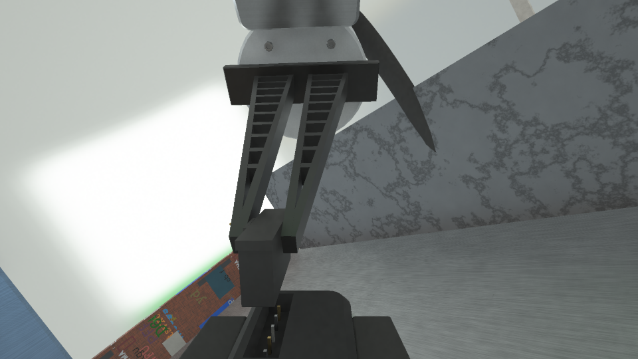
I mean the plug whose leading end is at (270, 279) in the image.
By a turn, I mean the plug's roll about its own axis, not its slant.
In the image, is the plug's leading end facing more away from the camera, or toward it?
Away
